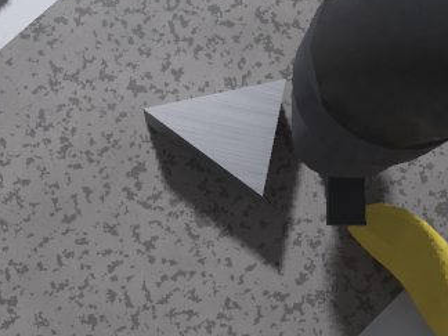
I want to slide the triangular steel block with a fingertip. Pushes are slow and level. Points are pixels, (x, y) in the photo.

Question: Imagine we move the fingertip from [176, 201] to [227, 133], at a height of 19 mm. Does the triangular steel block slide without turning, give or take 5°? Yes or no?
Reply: Yes

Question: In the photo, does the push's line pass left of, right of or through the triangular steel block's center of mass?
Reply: Through it

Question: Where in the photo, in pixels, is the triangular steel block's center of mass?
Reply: [228, 133]

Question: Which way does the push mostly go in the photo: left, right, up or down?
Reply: up
